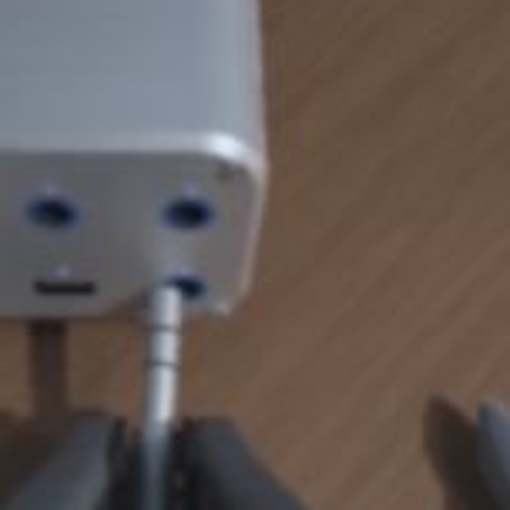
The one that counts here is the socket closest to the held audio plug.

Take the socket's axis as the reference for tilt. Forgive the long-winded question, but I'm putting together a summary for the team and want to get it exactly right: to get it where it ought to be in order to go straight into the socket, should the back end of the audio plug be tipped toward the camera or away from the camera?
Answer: Toward

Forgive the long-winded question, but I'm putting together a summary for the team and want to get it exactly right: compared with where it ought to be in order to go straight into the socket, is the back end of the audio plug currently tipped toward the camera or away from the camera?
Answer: Away

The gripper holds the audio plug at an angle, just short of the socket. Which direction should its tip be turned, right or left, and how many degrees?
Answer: Left, 4 degrees

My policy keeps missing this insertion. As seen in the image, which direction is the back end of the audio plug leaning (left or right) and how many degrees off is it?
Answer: Left, 4 degrees

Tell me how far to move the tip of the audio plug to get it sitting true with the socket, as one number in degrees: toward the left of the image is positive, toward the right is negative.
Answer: 4°

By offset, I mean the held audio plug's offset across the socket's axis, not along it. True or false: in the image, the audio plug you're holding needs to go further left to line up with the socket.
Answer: False

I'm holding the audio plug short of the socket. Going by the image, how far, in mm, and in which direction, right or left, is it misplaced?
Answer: 3.6 mm, left
